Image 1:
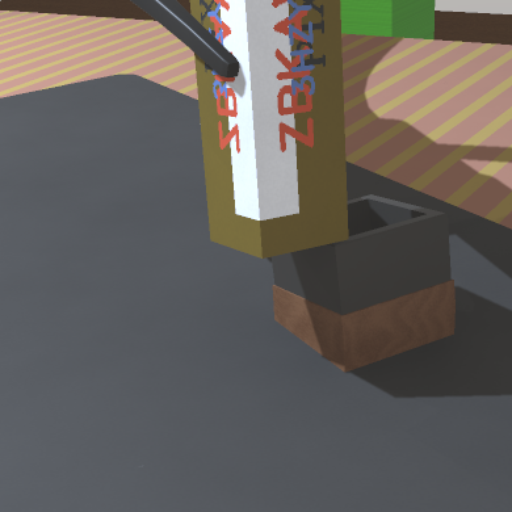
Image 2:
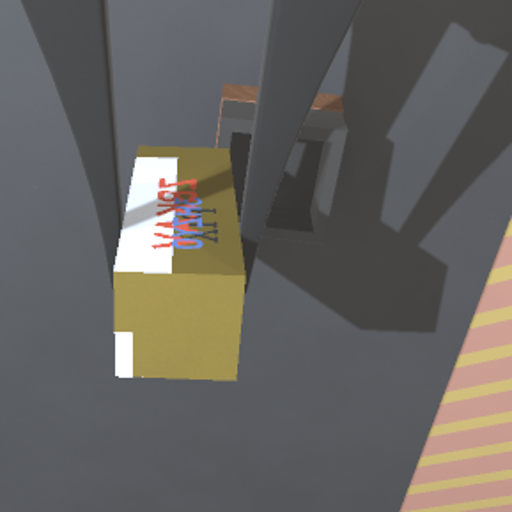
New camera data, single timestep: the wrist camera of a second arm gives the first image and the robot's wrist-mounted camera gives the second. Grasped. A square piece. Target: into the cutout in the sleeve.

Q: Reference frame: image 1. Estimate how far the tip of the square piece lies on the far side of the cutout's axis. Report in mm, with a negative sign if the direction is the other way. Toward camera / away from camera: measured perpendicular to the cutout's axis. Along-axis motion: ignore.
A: -17.1
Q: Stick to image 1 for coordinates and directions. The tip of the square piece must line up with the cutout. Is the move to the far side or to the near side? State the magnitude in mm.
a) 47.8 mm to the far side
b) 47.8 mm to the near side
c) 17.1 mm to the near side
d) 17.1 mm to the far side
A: d
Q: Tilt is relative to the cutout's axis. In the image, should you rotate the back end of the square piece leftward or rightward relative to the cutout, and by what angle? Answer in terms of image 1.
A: Leftward, 4°
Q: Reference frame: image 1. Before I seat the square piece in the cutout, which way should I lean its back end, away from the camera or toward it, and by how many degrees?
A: Toward the camera, by 2 degrees.
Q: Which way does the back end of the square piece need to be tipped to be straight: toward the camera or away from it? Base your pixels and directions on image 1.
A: The back end needs to be tipped toward the camera.
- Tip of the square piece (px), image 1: (278, 240)
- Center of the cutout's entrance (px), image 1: (354, 217)
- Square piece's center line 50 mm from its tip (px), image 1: (266, 37)
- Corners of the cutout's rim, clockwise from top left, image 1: (284, 221), (368, 198), (427, 214), (339, 239)
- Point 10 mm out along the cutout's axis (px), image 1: (351, 181)
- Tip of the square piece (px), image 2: (182, 189)
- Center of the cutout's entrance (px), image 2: (274, 183)
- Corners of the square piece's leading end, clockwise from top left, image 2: (138, 145), (229, 148), (223, 229), (138, 227)
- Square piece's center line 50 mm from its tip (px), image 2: (179, 270)
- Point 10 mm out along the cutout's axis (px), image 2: (275, 197)
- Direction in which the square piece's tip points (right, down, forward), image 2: [0.04, -0.51, 0.86]
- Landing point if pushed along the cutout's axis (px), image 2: (182, 187)
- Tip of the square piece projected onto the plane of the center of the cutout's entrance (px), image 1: (278, 244)
